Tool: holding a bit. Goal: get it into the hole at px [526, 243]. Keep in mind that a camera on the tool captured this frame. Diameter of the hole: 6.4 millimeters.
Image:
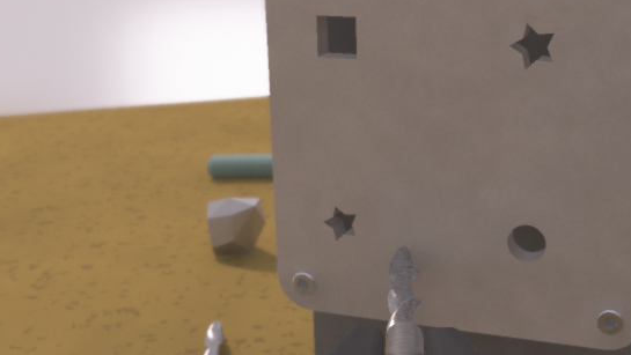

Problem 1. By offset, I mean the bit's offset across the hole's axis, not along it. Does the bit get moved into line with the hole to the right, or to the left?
right
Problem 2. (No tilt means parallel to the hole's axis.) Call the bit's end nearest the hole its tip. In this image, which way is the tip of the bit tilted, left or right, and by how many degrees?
Left, 18 degrees
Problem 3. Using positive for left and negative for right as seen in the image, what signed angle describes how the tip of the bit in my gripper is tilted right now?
18°
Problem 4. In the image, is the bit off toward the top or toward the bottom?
Bottom
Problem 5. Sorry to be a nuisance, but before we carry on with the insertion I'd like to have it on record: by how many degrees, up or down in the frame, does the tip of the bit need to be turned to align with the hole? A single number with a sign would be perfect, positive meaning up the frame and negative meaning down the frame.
+3°
